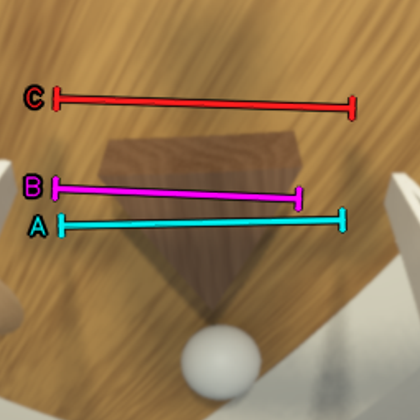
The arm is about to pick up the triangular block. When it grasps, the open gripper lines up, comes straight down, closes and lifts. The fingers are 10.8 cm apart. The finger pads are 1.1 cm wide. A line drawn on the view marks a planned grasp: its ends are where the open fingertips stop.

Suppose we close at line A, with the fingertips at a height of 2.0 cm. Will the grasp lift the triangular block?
Yes
